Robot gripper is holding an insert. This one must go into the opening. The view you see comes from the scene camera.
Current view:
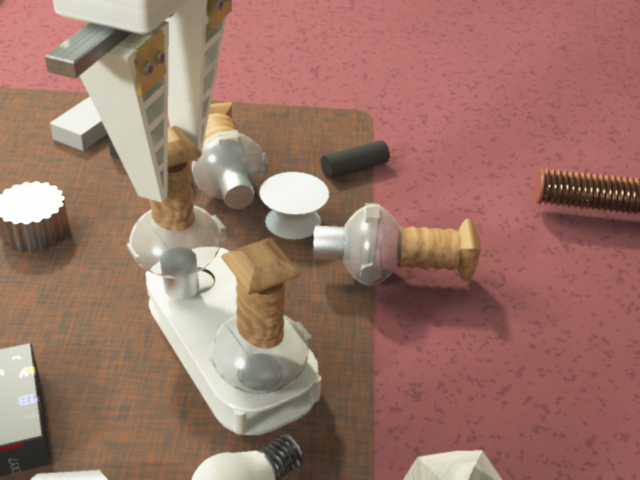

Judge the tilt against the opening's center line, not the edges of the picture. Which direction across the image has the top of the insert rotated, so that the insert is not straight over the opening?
Left
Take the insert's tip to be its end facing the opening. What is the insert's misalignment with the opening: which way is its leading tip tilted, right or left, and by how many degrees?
Right, 2 degrees
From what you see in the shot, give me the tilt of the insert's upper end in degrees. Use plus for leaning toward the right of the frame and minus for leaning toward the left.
-2°
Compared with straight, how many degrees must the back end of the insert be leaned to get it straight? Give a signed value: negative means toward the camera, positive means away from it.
-2°
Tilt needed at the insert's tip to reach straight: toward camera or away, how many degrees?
Away, 2°
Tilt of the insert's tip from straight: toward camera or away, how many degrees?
Toward, 2°
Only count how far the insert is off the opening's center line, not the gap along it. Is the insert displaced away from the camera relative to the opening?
No
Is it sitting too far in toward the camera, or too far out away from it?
Too far in toward the camera
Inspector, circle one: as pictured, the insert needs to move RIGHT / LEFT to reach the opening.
Right
